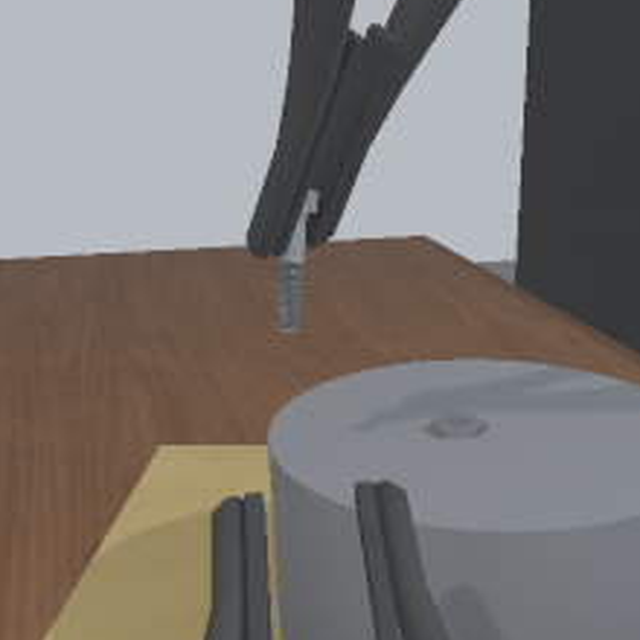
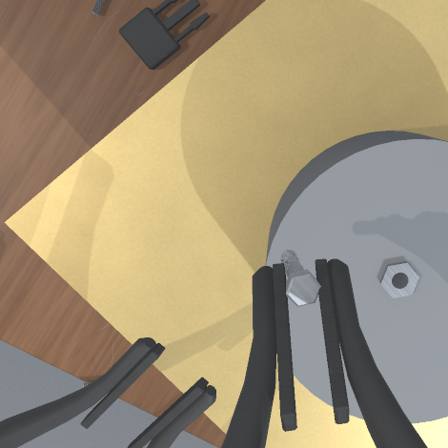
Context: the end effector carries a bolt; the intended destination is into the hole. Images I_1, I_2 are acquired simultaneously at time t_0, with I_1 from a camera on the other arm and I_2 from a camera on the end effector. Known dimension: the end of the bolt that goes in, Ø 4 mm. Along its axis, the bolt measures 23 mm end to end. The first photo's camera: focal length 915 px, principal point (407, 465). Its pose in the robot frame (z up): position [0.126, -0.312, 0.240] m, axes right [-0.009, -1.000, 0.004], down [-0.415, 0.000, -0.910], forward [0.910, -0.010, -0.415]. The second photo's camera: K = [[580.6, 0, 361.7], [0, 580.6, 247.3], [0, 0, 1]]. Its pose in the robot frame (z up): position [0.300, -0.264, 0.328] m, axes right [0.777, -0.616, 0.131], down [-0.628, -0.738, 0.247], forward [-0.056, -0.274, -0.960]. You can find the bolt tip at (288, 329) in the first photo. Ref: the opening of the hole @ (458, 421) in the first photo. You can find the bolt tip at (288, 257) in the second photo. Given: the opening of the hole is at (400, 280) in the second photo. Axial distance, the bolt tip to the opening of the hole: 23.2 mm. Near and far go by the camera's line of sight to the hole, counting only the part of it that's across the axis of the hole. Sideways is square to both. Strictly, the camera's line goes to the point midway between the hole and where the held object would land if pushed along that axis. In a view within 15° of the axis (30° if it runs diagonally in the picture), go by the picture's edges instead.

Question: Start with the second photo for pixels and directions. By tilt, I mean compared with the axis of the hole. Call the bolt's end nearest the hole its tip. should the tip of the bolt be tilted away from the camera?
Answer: yes

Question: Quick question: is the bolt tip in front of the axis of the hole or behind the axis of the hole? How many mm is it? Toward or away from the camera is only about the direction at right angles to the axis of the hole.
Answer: 24.2 mm in front

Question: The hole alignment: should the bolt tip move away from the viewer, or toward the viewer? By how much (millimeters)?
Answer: 24.2 mm away

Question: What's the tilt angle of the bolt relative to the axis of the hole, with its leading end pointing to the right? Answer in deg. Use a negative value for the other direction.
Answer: -6

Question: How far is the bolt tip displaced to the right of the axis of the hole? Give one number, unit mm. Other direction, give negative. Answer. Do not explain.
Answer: -24.5

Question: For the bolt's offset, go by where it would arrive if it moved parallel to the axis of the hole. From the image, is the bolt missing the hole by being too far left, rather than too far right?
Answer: Yes
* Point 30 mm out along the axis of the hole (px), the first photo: (463, 269)
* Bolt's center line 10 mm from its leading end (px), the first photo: (291, 269)
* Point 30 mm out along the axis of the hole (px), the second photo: (424, 319)
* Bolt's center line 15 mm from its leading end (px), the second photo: (297, 278)
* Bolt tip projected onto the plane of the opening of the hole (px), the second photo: (287, 235)
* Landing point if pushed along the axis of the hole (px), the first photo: (294, 453)

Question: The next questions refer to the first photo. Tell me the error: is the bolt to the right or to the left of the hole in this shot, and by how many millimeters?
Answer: To the left, 31.0 millimeters

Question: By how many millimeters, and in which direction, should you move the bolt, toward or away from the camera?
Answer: 14.9 mm away from the camera

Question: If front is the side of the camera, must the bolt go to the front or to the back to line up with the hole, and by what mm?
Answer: To the back, 14.9 mm.
